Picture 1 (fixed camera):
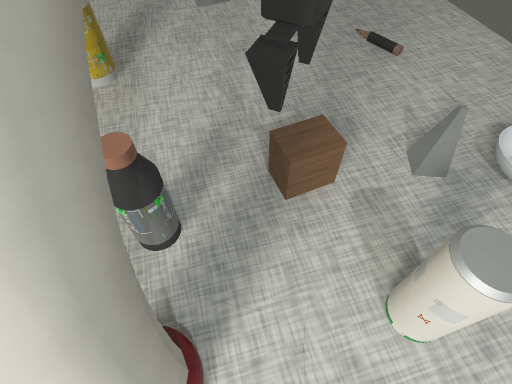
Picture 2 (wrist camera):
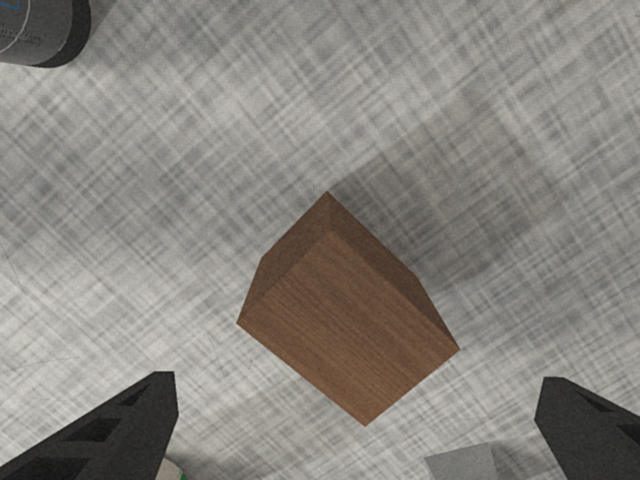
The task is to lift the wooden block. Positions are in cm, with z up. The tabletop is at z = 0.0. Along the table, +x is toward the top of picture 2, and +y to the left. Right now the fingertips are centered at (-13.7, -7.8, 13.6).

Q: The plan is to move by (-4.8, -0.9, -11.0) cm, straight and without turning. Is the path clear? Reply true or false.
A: false

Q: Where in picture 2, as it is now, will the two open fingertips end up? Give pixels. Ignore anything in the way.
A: (275, 327) and (427, 329)

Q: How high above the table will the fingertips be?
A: 2.6 cm

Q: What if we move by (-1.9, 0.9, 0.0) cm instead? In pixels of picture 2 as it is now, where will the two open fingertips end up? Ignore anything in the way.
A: (148, 464) and (487, 468)

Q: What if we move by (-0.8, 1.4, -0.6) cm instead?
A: (128, 403) and (459, 407)

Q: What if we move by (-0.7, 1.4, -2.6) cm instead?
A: (158, 353) and (435, 357)
